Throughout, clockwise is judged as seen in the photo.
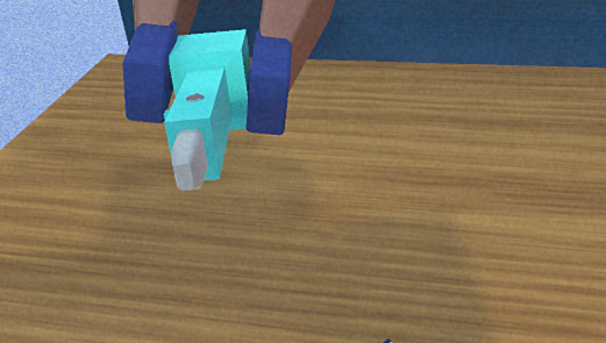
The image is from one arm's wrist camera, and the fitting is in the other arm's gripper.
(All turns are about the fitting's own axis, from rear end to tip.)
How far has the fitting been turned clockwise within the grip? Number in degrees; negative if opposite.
-12

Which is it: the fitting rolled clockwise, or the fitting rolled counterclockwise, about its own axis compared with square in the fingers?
Counterclockwise
